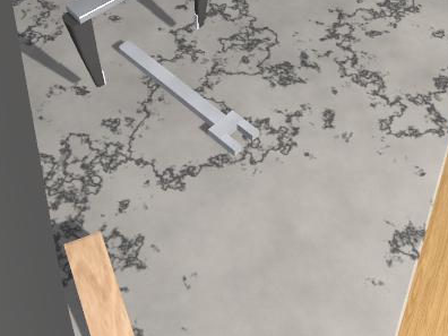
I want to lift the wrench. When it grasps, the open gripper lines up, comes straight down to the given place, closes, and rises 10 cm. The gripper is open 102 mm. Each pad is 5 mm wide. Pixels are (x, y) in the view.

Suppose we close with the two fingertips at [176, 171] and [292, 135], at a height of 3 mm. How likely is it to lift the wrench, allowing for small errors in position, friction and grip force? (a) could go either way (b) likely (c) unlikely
a
